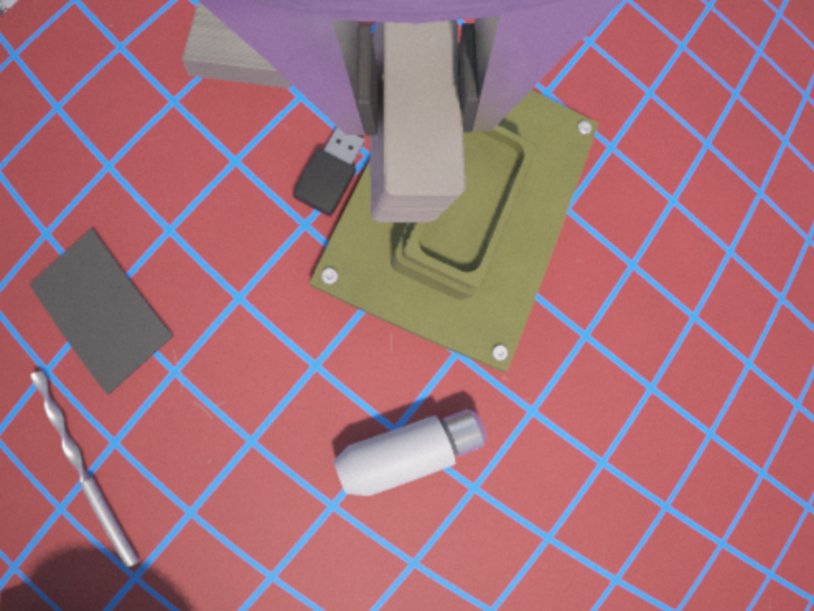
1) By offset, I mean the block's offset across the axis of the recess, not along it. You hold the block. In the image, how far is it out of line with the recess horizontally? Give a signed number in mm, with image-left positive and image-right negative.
+32.4 mm

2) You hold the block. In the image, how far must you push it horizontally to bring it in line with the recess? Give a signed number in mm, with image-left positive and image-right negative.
-32.4 mm

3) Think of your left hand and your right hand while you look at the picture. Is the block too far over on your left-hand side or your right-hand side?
It's too far over on the left-hand side.

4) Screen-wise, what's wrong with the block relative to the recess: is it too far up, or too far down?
It's too far down on the screen.

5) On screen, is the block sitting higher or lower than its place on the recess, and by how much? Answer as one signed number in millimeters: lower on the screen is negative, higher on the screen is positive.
-3.3 mm

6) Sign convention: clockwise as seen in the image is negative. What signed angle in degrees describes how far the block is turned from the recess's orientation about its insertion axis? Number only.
26.3

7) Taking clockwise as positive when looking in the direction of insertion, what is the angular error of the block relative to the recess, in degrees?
-26.3°

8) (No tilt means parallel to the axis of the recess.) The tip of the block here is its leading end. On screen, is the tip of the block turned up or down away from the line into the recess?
up

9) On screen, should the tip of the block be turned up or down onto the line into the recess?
down

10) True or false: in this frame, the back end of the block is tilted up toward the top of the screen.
False
